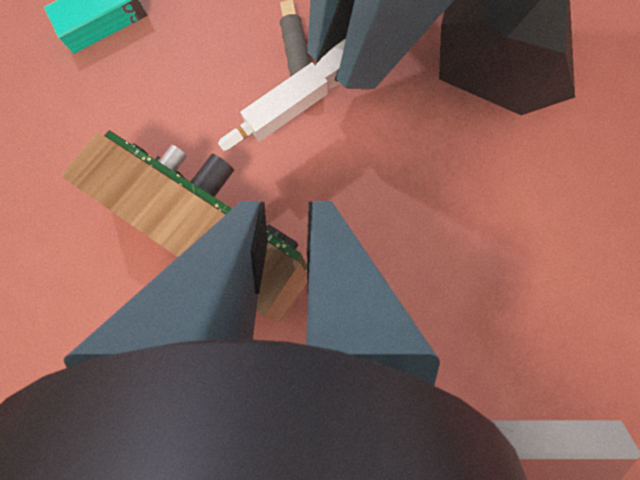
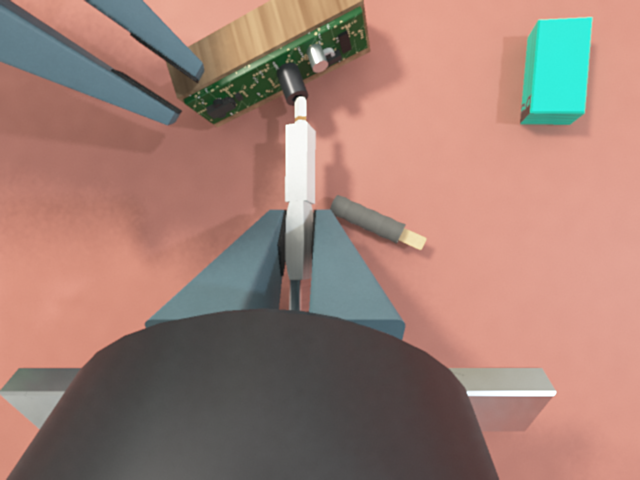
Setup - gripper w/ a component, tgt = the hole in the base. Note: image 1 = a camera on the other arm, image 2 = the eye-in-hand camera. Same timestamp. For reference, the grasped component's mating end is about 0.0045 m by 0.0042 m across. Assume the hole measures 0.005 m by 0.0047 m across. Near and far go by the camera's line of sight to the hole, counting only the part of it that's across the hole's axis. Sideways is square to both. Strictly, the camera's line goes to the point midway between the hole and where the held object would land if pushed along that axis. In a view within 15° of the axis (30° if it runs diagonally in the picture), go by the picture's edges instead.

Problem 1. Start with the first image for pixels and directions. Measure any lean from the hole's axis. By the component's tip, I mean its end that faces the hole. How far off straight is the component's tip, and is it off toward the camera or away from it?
10°, away from the camera

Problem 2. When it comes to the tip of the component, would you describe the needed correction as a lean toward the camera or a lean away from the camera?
Toward

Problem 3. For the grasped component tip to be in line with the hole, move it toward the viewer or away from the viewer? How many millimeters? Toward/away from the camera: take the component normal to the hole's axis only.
Away, 2.5 mm

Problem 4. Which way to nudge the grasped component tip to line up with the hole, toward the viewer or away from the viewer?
Away

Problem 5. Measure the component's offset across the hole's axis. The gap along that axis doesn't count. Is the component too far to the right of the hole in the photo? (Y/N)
N

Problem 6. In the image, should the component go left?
No

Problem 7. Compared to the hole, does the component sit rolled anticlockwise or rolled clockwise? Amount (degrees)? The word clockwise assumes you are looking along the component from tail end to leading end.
Unclear from this view: somewhere between 1° anticlockwise and 31° anticlockwise. A closer look or another angle would help.

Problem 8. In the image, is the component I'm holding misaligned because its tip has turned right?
No

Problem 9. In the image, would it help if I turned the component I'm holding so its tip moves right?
Yes
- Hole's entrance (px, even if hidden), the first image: [223, 162]
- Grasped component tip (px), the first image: [221, 147]
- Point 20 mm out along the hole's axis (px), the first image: [257, 116]
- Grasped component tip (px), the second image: [301, 98]
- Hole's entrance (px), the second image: [297, 98]
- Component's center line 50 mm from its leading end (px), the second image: [300, 226]
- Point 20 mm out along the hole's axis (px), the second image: [313, 142]
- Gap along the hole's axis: 3.1 mm
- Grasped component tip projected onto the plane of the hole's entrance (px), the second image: [298, 91]
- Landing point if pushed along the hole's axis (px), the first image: [215, 154]
